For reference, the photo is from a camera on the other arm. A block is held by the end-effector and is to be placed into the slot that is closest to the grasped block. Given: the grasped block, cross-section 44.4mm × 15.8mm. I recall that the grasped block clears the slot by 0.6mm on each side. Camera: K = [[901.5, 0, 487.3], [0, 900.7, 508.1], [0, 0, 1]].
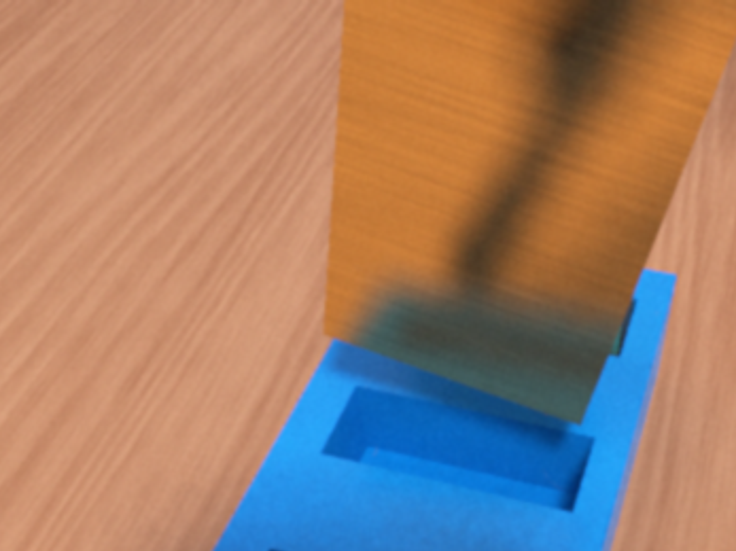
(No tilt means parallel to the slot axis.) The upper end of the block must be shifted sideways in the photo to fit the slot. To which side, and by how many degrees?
Left, 12°
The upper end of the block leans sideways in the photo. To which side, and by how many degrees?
Right, 12°
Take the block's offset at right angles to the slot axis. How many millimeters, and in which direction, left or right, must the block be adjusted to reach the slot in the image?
2.0 mm, left
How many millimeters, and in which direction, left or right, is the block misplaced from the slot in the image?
2.0 mm, right
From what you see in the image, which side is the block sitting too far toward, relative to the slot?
The right
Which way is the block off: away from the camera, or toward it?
away
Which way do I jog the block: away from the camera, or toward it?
toward
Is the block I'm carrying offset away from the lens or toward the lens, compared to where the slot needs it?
It's offset away from the lens.
